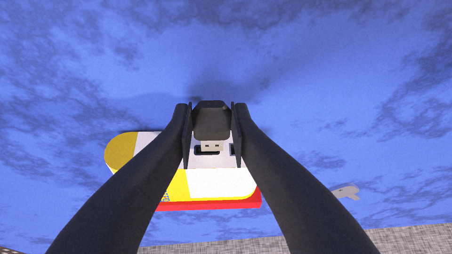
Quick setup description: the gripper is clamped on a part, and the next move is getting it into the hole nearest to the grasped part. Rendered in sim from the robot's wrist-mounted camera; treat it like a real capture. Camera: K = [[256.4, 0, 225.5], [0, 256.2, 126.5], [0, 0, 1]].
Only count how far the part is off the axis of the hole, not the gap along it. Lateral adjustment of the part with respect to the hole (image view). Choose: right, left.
Left

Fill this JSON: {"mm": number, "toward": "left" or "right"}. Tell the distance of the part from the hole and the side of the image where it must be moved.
{"mm": 2.9, "toward": "left"}
